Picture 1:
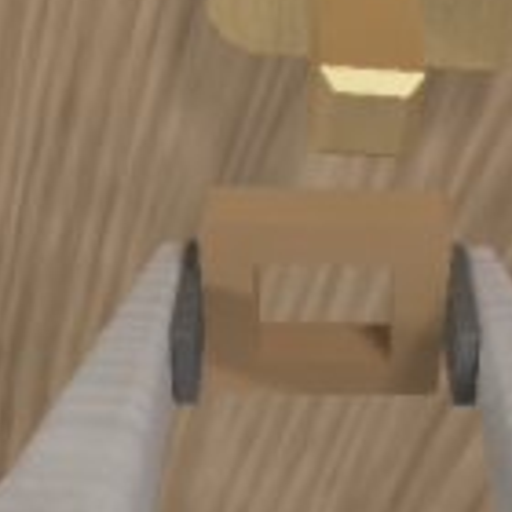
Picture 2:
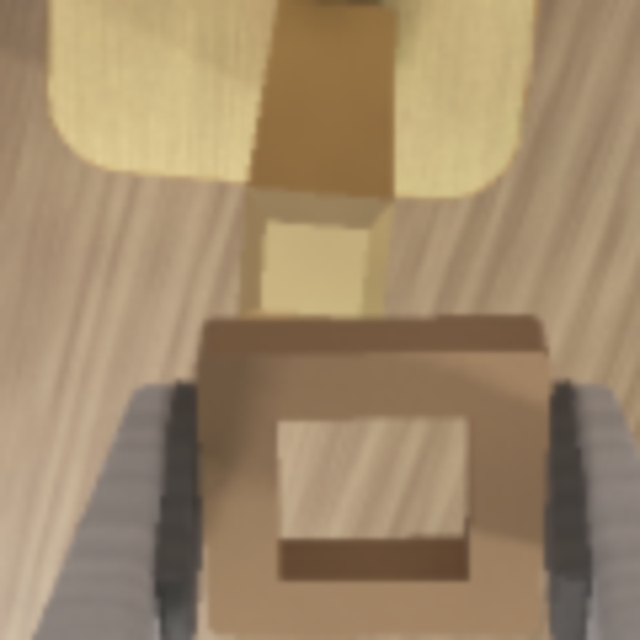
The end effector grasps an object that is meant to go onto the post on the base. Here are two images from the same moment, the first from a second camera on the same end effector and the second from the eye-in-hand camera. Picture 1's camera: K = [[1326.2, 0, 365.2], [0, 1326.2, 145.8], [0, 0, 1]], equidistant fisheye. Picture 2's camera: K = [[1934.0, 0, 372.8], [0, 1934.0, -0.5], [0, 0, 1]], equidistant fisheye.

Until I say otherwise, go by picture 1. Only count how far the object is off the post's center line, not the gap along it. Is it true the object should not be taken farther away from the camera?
No

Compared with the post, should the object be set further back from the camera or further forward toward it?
Further back

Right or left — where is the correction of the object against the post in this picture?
Right

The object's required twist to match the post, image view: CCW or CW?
CW

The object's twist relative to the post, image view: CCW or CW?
CCW
